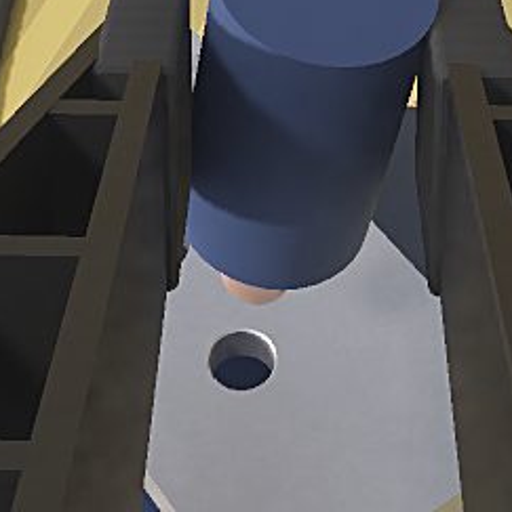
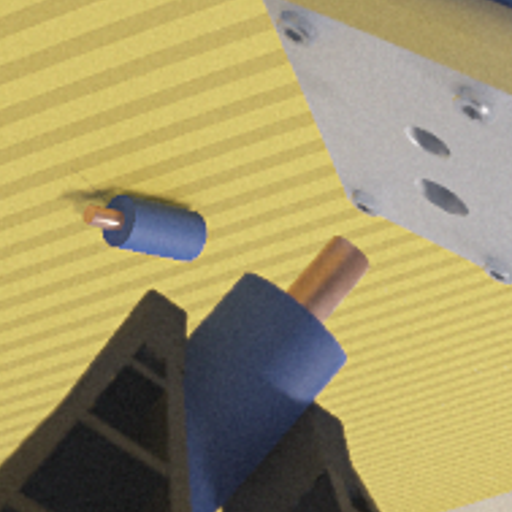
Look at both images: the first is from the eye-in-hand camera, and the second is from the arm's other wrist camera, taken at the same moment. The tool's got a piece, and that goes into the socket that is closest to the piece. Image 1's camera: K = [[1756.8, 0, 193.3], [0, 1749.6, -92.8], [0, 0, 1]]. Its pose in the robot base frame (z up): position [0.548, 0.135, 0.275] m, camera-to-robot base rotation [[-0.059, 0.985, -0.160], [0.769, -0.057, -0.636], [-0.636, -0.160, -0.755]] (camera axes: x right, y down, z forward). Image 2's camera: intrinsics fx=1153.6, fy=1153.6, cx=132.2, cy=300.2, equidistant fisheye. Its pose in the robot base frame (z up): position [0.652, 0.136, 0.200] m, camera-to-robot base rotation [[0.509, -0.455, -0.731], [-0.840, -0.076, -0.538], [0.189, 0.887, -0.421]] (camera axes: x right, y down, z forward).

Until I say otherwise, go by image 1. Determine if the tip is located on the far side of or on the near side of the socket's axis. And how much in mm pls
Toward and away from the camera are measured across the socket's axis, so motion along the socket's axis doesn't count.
3.0 mm to the near side

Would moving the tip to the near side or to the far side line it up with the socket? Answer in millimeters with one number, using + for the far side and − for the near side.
+3.0

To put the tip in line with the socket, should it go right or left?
left

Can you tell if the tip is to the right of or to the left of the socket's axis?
right

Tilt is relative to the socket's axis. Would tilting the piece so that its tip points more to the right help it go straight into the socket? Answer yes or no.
yes

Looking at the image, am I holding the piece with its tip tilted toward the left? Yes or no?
Yes
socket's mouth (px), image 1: (241, 359)
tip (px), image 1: (255, 276)
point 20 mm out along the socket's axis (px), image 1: (237, 257)
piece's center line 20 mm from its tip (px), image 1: (283, 159)
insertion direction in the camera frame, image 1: [0.04, 0.70, 0.71]
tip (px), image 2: (351, 251)
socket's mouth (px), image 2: (427, 142)
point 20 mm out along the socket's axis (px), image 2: (358, 254)
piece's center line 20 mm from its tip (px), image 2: (259, 359)
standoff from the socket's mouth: 21.0 mm
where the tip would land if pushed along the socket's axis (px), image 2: (426, 131)
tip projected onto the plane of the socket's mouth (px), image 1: (258, 383)

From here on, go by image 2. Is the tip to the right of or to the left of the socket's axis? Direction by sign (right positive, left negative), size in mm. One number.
-1.0

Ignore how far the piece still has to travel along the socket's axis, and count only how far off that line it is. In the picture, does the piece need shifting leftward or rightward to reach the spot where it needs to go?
It needs shifting rightward.
